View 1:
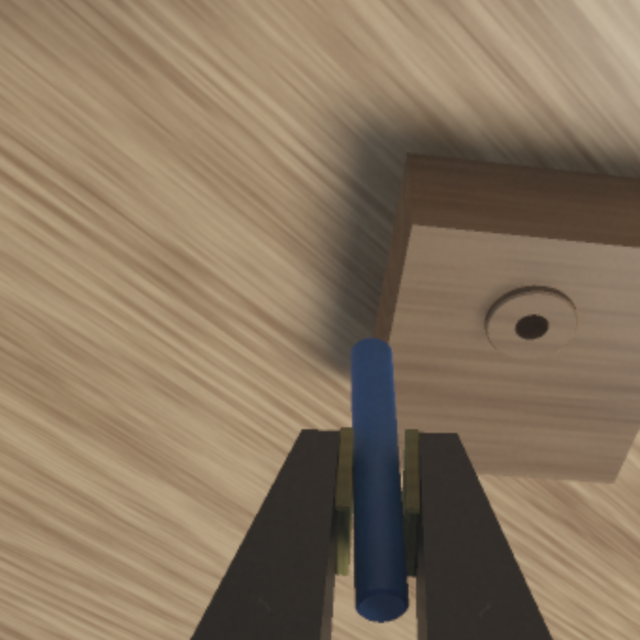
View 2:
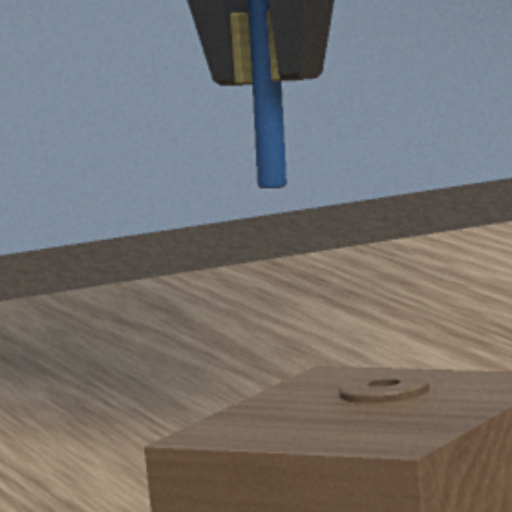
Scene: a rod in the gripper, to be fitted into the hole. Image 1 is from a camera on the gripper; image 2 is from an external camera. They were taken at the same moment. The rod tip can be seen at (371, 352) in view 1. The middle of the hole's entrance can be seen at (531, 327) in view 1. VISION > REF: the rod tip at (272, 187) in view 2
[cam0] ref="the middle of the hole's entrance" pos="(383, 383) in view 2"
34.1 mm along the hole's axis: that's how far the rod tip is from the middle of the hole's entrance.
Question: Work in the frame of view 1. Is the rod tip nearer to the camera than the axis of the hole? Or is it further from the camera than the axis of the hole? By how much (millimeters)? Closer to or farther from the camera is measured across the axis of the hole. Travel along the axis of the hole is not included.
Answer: nearer, 31.2 mm

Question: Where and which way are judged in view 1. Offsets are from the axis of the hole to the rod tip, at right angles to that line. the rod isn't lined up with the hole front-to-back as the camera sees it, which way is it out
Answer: forward, toward the camera

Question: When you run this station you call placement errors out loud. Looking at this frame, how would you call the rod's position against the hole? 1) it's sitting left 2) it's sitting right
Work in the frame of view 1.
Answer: 1

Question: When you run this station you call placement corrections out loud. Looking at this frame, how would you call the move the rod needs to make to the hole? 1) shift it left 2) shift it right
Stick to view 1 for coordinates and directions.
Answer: 2

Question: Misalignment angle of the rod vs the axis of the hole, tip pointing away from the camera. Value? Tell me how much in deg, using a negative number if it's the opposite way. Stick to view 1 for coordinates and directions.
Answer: +4

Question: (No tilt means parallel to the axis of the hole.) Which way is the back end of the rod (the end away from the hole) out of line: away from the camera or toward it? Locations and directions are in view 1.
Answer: Toward it

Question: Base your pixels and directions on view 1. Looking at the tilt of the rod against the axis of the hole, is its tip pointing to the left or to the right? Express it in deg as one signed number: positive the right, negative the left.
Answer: -1
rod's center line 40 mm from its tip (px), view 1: (381, 585)
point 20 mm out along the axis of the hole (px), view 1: (547, 406)
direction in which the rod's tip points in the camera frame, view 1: [-0.04, -0.60, 0.80]
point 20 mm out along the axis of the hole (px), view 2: (374, 280)
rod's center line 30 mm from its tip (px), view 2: (264, 37)
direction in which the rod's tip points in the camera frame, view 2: [0.05, 0.98, 0.17]
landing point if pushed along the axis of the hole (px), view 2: (287, 352)
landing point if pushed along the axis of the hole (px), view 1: (368, 211)

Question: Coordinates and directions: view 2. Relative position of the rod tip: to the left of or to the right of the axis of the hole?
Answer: left

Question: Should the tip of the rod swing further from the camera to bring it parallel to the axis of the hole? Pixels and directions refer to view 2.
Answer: yes

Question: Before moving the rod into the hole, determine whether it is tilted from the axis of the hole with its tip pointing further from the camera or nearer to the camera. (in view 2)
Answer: nearer
